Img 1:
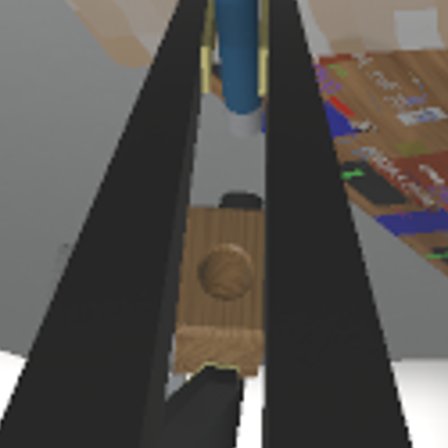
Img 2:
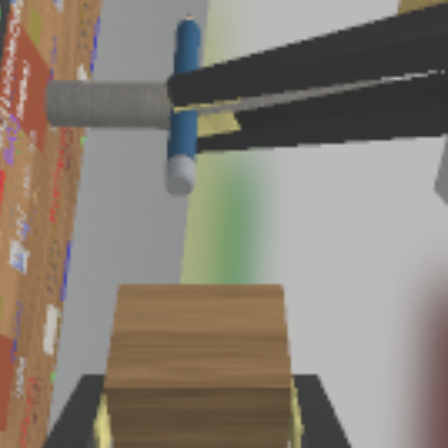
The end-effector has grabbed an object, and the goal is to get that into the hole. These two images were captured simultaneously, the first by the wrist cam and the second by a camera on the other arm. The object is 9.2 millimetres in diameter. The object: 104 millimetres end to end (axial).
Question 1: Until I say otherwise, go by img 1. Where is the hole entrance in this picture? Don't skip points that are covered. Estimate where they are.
[226, 271]
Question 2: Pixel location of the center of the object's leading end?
[245, 123]
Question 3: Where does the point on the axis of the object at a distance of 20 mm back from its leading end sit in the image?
[241, 72]
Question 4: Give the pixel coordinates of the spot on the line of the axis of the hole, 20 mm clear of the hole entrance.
[230, 239]
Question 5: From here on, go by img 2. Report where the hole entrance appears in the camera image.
[208, 320]
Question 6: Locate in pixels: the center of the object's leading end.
[179, 186]
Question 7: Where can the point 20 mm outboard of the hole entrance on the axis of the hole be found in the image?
[209, 270]
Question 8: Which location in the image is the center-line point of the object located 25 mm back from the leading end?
[182, 137]
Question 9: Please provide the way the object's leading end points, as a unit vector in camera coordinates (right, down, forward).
[0.00, 0.78, -0.63]
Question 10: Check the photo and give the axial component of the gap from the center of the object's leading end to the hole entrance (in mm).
61
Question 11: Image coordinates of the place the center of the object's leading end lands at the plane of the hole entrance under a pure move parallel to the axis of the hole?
[170, 321]
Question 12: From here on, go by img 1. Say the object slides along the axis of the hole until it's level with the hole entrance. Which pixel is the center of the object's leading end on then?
[228, 240]
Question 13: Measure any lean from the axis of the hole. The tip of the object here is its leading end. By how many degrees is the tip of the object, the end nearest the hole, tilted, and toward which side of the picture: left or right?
6.6° to the right
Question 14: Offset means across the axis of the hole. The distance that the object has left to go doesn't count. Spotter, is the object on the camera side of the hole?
No
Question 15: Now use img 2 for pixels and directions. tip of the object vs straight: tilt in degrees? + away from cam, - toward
+6.6°
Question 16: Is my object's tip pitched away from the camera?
Yes.
